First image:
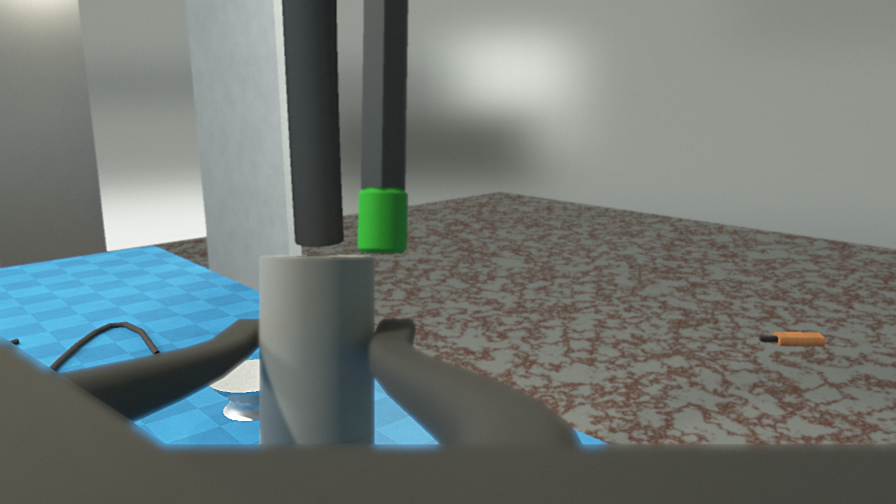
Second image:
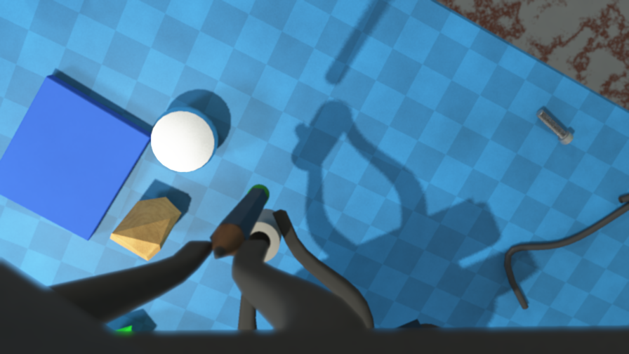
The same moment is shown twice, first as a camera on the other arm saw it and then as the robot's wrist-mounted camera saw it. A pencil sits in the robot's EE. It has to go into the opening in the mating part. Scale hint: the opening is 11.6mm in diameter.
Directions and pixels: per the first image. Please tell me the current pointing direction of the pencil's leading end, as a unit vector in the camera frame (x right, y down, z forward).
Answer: [-0.02, 1.00, 0.00]
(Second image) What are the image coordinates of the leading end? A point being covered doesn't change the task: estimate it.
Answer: [259, 194]
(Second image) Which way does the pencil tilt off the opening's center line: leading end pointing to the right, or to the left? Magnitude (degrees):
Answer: 1 degree left
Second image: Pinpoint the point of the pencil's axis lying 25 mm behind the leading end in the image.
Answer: [255, 200]
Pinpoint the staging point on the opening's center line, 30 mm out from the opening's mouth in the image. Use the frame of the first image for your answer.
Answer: [317, 91]
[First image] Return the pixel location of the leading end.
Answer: [382, 253]
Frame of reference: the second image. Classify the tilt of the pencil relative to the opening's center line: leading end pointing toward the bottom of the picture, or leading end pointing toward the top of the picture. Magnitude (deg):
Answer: 0 degrees
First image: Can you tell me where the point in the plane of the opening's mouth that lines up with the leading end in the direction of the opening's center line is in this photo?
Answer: [382, 254]
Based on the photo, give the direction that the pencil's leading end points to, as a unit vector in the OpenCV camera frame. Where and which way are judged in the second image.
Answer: [-0.03, -0.07, 1.00]
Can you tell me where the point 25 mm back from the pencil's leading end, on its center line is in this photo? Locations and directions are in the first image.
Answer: [384, 135]
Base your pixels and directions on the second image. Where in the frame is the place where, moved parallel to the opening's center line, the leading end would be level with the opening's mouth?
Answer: [259, 194]
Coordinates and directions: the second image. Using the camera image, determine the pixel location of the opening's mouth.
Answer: [259, 242]
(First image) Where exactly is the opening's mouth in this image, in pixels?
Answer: [317, 256]
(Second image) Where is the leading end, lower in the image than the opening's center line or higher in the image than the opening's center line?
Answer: higher
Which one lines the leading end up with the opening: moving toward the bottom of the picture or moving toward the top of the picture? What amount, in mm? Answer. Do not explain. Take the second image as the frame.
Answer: 24 mm down
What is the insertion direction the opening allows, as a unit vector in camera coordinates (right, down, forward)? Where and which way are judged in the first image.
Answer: [0.00, 1.00, 0.00]
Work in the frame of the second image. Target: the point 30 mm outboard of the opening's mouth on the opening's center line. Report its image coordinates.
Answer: [253, 256]
